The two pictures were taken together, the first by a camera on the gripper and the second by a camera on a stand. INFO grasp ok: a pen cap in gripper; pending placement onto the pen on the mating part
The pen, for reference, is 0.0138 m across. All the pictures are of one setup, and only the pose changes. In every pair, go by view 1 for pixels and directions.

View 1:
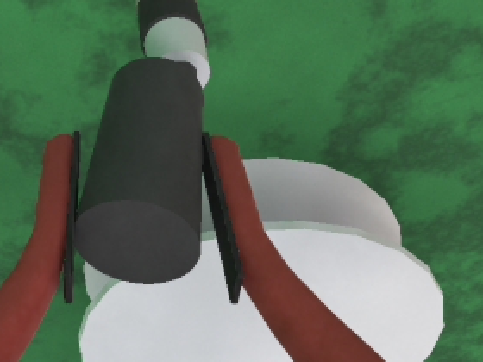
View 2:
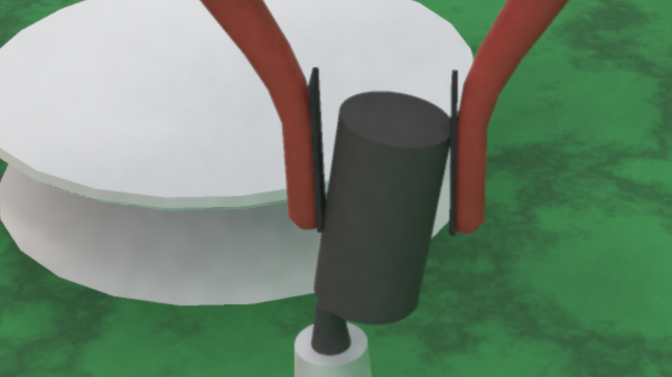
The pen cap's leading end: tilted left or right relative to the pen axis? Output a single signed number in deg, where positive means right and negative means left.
+10

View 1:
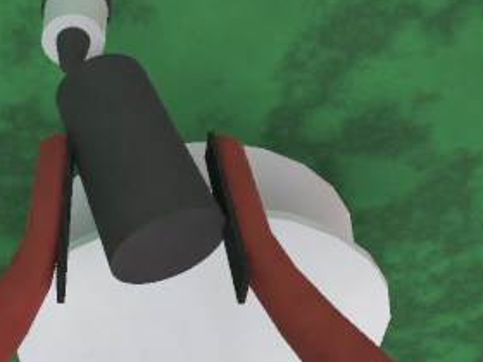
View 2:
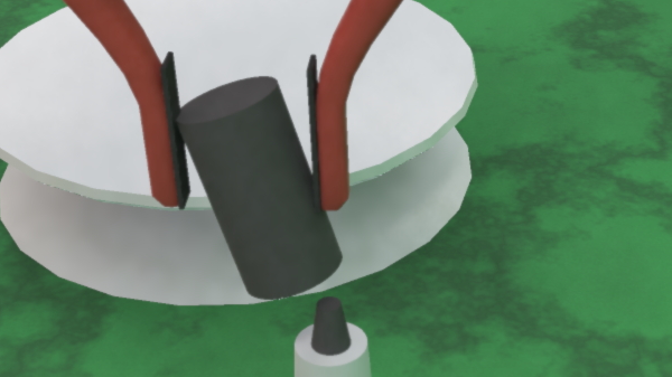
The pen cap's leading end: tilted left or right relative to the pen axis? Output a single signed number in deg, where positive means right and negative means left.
-17
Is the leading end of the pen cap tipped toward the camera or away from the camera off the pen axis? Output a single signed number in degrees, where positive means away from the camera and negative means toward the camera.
-6

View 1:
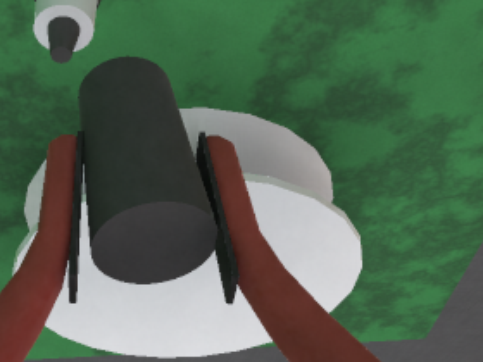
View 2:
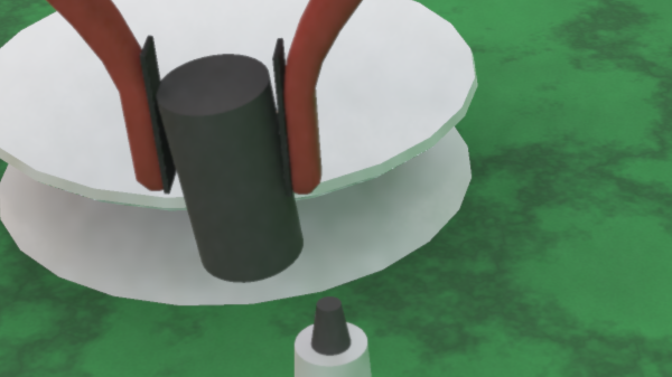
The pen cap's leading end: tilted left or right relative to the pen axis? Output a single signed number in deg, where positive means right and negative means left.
-5
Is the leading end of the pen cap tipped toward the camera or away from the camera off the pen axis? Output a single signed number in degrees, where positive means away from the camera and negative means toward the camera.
+5

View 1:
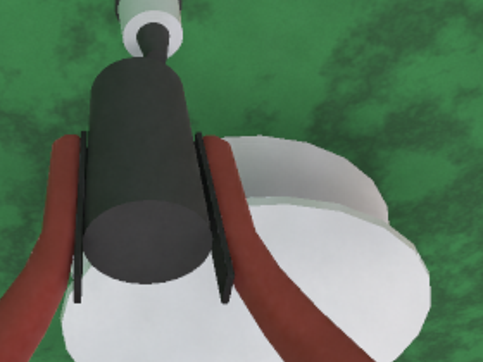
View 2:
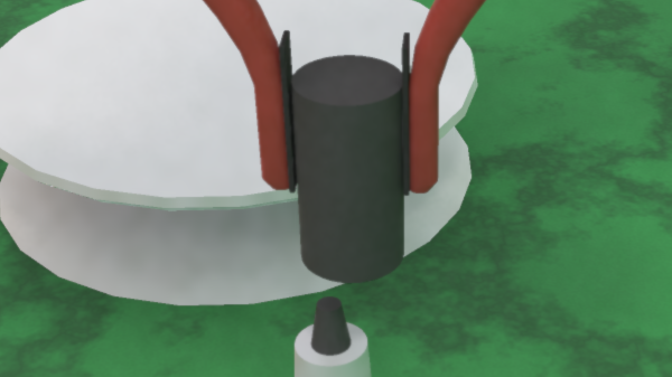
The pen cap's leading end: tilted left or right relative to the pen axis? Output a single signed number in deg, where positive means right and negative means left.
+1
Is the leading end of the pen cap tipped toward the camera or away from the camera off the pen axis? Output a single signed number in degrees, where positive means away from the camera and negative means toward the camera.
0
